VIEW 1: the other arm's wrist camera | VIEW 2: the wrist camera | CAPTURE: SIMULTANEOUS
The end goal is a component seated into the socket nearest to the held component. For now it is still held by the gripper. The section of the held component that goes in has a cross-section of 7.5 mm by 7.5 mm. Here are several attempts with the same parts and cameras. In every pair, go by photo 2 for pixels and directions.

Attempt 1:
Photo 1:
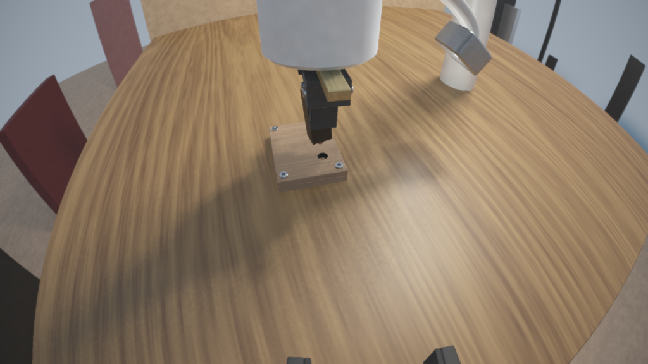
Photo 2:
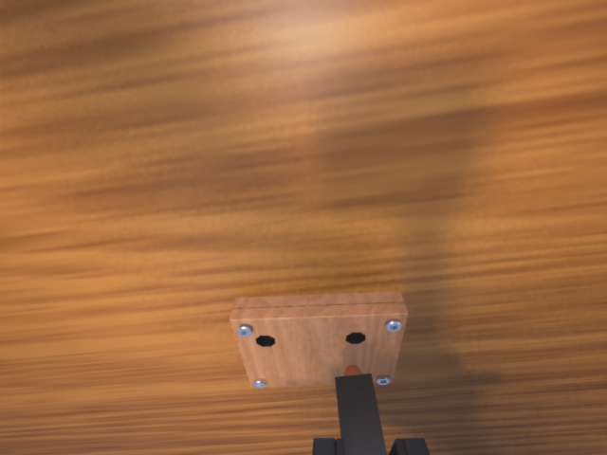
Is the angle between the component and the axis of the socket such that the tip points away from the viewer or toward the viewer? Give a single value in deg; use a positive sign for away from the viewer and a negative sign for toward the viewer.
-5
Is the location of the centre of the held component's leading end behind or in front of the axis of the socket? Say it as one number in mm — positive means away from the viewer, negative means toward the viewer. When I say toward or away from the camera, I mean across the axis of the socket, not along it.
+1
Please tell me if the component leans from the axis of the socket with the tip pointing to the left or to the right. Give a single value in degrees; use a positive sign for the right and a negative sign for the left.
0
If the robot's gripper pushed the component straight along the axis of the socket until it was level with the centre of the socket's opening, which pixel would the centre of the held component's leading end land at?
[348, 340]
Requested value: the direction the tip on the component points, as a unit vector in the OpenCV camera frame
[-0.02, -0.64, 0.77]
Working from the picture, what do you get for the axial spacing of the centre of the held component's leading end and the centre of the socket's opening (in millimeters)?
11

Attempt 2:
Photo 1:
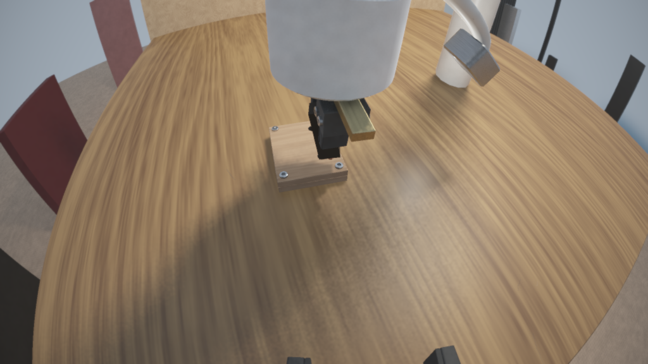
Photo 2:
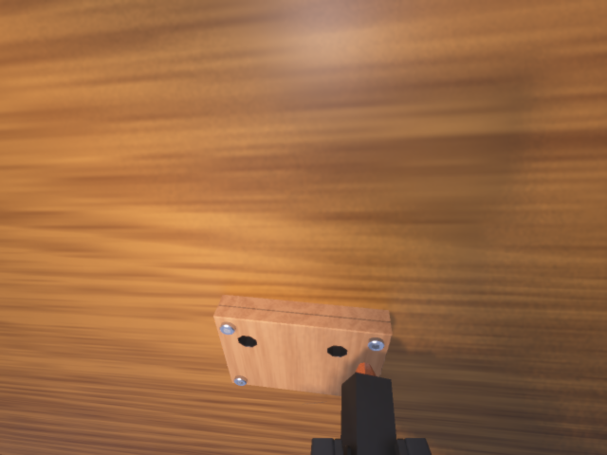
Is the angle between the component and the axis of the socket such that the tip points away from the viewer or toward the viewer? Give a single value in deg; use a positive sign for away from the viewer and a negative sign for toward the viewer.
-10
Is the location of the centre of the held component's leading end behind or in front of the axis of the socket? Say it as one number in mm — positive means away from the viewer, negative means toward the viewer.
-3
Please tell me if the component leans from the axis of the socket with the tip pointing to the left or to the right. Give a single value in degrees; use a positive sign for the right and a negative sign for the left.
+1
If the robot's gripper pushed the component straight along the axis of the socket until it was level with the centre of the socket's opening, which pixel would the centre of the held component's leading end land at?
[363, 349]
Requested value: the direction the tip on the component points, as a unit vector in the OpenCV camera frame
[0.11, -0.70, 0.71]
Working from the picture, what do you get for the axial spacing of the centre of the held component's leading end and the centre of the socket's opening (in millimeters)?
6
